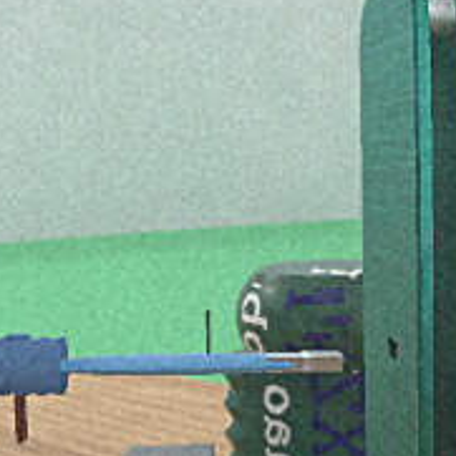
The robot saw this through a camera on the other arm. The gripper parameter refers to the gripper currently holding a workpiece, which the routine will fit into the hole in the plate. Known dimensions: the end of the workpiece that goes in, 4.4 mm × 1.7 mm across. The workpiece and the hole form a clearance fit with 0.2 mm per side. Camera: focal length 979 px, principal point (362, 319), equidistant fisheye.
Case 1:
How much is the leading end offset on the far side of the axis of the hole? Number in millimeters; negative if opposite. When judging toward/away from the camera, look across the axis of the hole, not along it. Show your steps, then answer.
Leading end at (341, 361), hole at (392, 349)
Gap along the axis ≈ 6.8 mm
Pushed straight in, it lands at (401, 358)
Its miss has a component of 8.4 px nearer to the camera
Scale that way ≈ 1.99 px/mm
Offset = 8.4 / 1.99 = 4.2 mm
Answer: -4.2
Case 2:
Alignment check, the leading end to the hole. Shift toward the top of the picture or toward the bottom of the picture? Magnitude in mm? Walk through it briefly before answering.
Leading end at (341, 361), hole at (392, 349)
Gap along the axis ≈ 6.8 mm
Pushed straight in, it lands at (401, 358)
Its miss has a component of 9.2 px toward the bottom of the picture
Scale that way ≈ 8.84 px/mm
Offset = 9.2 / 8.84 = 1.0 mm
Answer: 1.0 mm up
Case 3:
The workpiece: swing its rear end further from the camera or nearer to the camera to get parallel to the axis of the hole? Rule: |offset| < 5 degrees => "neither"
neither
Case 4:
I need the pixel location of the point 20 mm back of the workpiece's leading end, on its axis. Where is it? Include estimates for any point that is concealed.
(158, 364)
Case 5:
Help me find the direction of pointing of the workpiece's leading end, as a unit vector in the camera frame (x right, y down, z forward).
[0.99, -0.01, 0.15]
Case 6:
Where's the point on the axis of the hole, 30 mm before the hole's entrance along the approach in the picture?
(129, 363)
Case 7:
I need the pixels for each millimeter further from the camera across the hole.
1.9
